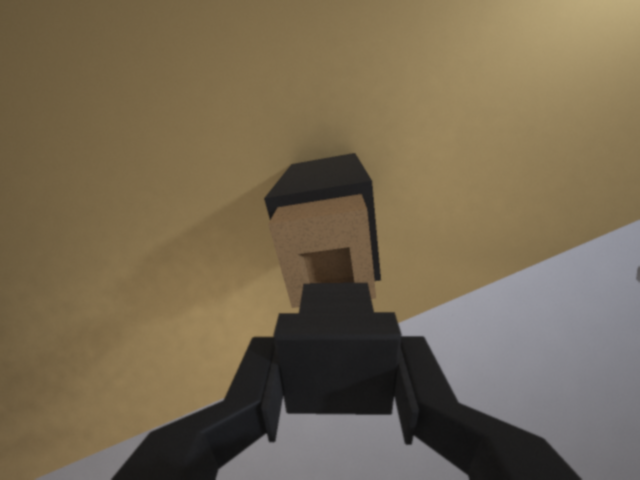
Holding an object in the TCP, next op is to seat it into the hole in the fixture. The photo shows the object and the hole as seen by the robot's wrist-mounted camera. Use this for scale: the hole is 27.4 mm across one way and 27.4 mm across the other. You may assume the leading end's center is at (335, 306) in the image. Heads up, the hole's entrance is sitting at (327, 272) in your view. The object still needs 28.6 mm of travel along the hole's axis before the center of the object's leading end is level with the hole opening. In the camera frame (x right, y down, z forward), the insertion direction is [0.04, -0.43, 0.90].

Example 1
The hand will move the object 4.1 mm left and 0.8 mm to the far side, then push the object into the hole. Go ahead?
No. Roll the object 7° counterclockwise, as seen from its rear end. Then make that move, and guide it straight in.

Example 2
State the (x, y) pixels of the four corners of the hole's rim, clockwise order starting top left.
(297, 254), (349, 247), (355, 290), (307, 295)

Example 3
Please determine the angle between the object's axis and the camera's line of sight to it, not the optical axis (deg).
40

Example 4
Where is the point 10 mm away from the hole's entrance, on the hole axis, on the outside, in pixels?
(327, 283)

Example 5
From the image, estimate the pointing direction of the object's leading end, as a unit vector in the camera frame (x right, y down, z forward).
[0.04, -0.43, 0.90]

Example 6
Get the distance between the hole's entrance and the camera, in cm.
14.3 cm

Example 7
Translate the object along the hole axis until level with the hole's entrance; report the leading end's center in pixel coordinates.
(335, 271)

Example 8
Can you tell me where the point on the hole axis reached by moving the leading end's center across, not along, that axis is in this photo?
(326, 307)
